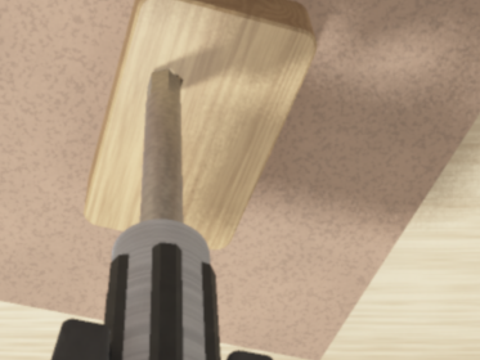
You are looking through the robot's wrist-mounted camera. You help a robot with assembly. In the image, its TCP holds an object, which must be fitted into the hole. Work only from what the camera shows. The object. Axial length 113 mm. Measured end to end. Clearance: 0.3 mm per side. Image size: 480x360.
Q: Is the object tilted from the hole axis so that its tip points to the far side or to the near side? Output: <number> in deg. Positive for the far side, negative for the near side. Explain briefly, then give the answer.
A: Tip at (163, 82)
50 mm back along its center line: (161, 217)
If it were straight, that would be at (161, 217)
The difference has a component of 0.0 px to the far side
At about 4.05 px/mm, that's 0.0 / 4.05 = 0.0 mm
Its back end leans asin(0.0 / 50) = 0° that way
Final answer: 0
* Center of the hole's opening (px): (165, 83)
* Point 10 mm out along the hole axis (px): (165, 106)
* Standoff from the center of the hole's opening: 1.2 mm
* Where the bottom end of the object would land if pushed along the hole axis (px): (163, 80)
